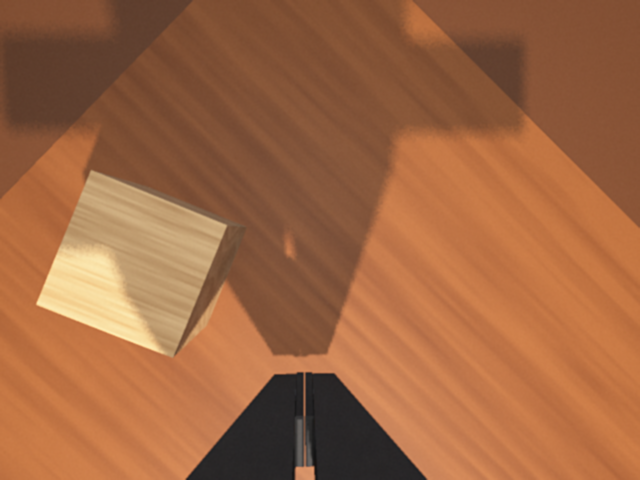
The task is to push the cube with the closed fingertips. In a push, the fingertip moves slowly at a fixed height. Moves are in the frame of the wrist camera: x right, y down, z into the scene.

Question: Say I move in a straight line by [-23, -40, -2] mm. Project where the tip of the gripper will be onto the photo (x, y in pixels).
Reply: [207, 229]

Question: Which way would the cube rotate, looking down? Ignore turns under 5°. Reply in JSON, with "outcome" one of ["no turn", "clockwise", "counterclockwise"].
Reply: {"outcome": "counterclockwise"}

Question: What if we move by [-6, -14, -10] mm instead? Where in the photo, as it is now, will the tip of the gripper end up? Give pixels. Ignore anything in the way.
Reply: [274, 346]

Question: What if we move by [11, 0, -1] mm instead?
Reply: [348, 394]

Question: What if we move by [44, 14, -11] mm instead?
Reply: [508, 474]

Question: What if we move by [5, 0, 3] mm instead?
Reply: [326, 388]
